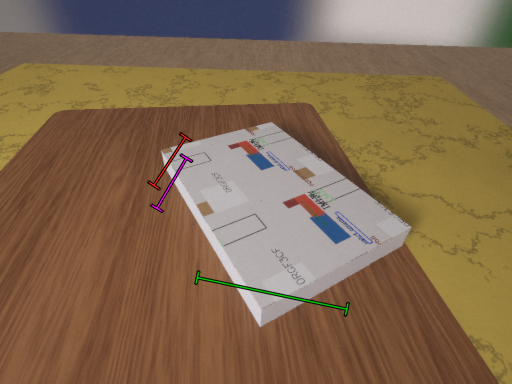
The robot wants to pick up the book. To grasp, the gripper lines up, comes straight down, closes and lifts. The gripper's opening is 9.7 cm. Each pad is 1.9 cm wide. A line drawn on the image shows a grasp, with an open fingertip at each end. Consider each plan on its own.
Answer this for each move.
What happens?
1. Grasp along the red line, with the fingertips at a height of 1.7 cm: It slips out as the fingers close.
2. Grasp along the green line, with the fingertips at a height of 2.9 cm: The fingers miss it, and close on air.
